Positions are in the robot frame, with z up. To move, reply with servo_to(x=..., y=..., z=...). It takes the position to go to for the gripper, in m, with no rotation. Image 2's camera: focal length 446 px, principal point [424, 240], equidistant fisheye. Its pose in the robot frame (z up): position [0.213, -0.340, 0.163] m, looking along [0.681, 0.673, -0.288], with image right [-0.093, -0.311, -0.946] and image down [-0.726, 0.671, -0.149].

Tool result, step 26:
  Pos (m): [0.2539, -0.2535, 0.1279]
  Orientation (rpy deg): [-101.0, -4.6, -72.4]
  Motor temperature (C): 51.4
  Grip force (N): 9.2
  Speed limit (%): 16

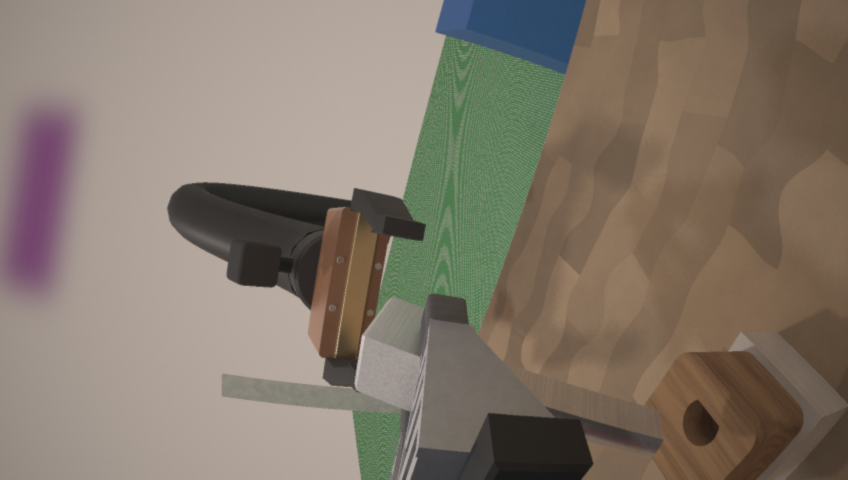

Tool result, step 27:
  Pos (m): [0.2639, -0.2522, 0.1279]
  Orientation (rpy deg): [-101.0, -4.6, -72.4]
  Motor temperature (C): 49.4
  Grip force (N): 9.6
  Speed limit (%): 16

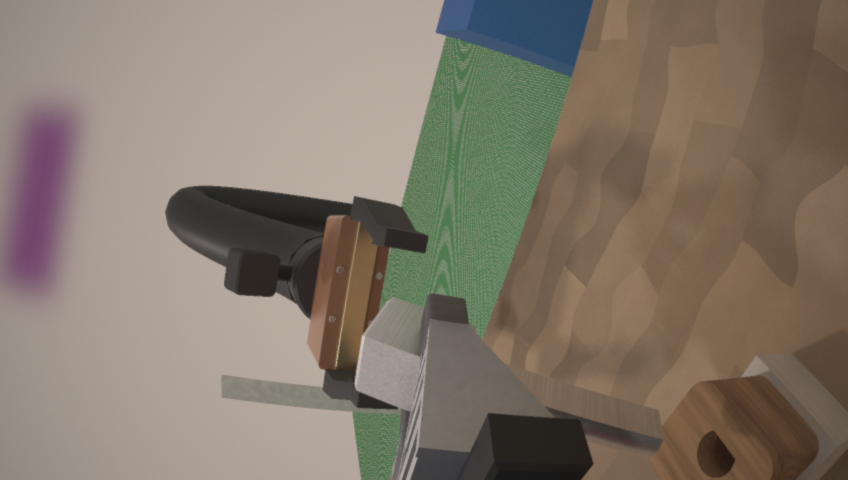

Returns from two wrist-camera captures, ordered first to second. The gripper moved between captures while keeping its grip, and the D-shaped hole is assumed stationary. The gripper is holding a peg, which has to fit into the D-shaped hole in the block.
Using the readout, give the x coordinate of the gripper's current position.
0.2639 m

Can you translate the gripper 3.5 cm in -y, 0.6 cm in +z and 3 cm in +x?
servo_to(x=0.2939, y=-0.2872, z=0.1339)
